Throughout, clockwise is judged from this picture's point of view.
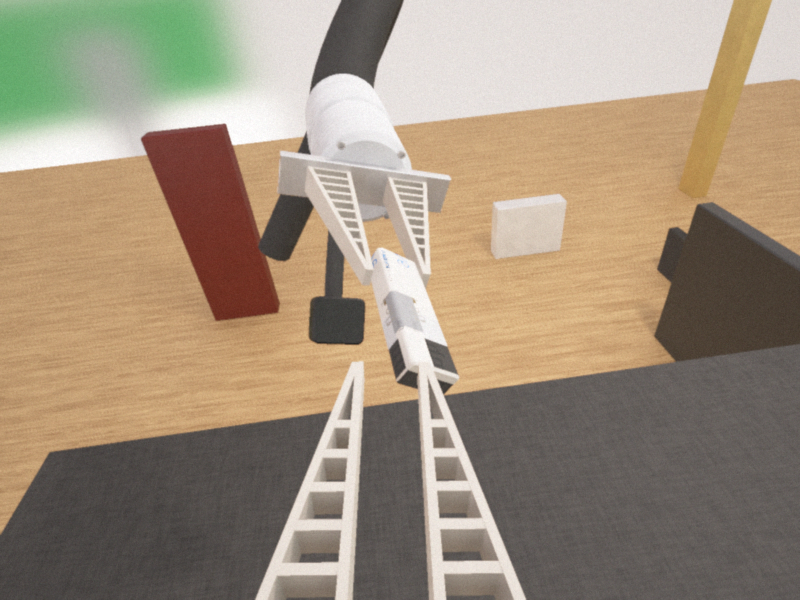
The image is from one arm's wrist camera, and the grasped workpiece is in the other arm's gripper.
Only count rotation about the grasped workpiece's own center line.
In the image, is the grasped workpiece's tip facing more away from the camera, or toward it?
toward
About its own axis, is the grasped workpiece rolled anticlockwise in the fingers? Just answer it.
no
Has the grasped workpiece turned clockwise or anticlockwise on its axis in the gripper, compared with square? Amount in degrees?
21 deg clockwise
